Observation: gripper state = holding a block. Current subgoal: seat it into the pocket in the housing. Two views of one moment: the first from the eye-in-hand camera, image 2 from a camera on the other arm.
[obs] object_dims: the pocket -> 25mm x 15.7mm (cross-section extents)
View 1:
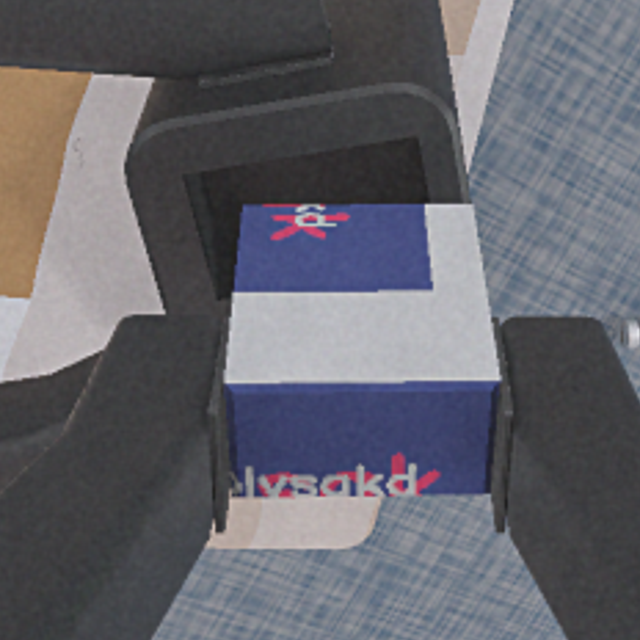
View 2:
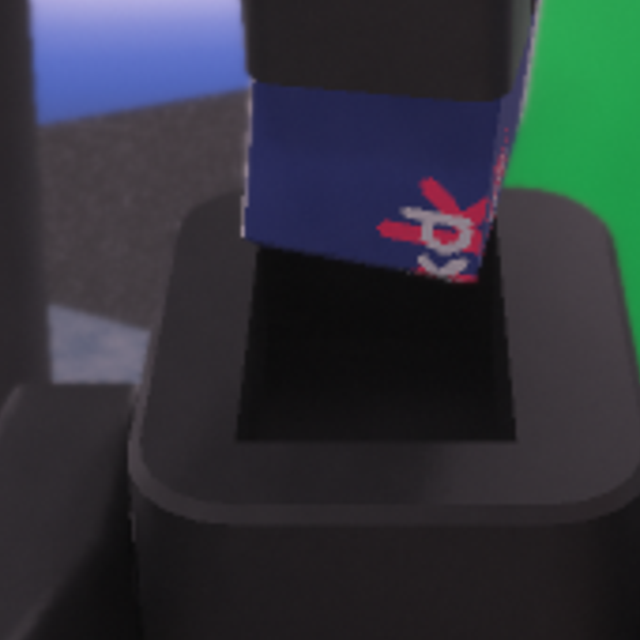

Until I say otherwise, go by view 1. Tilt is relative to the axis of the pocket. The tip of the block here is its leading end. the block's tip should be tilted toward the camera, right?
no
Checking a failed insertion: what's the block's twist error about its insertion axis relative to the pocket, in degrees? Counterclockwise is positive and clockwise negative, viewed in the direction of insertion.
-10.8°
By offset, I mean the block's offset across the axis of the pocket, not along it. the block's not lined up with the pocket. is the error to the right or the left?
to the right
